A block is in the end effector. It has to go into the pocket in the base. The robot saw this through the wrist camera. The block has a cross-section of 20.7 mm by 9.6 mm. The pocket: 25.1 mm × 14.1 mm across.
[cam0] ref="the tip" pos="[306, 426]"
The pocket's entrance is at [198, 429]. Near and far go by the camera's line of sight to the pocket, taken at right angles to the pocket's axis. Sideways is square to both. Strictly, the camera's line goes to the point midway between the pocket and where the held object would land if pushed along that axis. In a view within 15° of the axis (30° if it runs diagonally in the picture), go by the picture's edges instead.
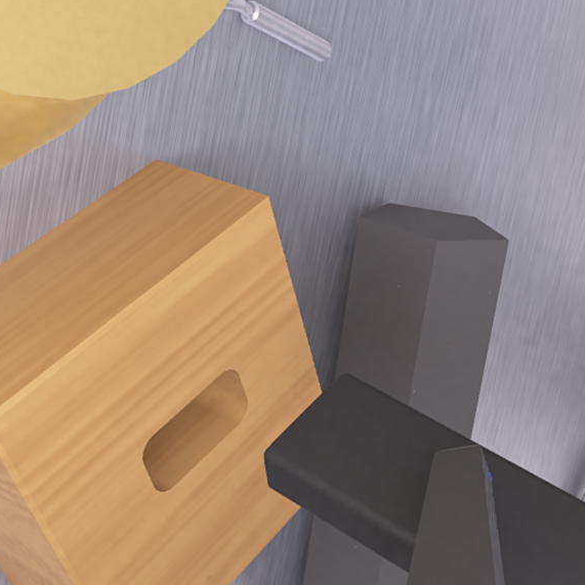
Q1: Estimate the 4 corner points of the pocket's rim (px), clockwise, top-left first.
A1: [137, 449], [234, 361], [251, 411], [160, 500]
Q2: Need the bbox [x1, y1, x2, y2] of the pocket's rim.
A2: [137, 361, 251, 500]
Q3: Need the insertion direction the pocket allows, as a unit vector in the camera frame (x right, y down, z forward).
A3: [-0.84, -0.28, 0.46]
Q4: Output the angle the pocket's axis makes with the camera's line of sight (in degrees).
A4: 51.2
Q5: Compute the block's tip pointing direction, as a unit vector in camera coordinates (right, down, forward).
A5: [-0.85, -0.40, 0.35]
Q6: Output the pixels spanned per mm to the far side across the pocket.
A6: 3.4
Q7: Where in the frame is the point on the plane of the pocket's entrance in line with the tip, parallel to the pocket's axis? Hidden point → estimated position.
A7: [153, 357]
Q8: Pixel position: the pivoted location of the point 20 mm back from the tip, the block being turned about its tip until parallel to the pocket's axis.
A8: [407, 472]
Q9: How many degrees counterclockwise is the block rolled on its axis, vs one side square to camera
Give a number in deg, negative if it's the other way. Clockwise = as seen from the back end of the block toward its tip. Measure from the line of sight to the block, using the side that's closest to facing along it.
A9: -29.3
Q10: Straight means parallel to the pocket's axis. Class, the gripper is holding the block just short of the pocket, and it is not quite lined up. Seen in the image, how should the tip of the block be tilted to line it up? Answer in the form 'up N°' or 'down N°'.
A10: down 4.7°
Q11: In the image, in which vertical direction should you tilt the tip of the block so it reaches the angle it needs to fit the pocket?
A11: Down
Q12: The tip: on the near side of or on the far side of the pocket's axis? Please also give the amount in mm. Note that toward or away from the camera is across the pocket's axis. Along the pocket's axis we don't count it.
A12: 19.9 mm to the near side
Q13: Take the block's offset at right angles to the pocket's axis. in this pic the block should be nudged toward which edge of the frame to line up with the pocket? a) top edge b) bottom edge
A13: b
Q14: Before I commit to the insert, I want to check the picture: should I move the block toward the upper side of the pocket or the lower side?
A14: Move it toward the lower side in the picture.
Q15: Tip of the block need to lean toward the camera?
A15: No
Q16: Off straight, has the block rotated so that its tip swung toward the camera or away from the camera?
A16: Toward the camera
